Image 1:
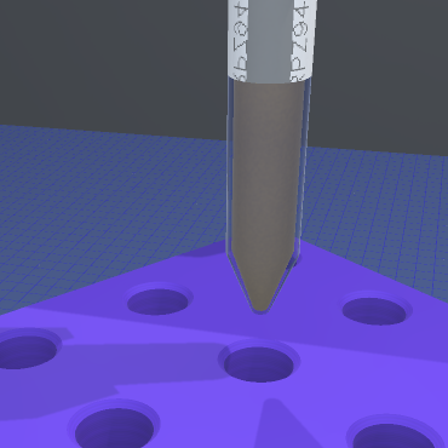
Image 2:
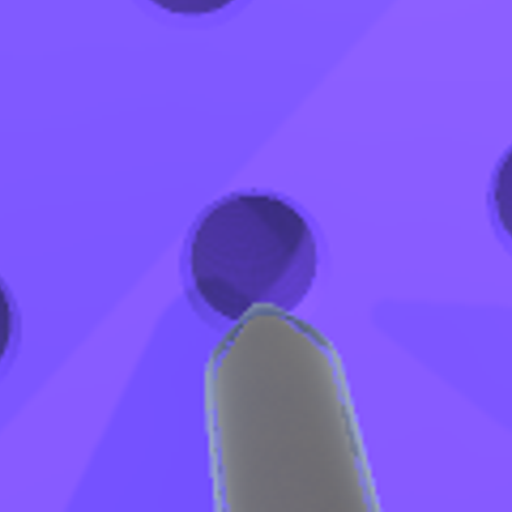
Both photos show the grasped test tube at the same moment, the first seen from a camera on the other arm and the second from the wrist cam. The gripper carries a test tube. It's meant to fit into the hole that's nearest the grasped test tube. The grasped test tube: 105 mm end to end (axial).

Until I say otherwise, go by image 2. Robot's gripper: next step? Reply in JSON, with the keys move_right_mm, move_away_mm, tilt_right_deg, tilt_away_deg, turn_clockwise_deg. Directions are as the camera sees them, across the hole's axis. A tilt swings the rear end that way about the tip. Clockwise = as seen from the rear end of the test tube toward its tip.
{"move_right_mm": 0.2, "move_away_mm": 0.0, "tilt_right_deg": 0, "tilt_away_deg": 0, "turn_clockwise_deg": 0}
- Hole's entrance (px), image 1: (258, 359)
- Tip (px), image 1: (260, 310)
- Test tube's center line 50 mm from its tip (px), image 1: (269, 85)
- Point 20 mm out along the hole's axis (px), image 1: (261, 284)
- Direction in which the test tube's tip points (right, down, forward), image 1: [0.01, 0.82, 0.57]
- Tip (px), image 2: (262, 318)
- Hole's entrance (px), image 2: (255, 264)
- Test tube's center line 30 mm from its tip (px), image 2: (289, 471)
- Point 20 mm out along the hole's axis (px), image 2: (269, 348)
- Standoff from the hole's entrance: 13.3 mm
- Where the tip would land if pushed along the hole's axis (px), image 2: (253, 265)
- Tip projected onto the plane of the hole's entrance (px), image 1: (258, 359)
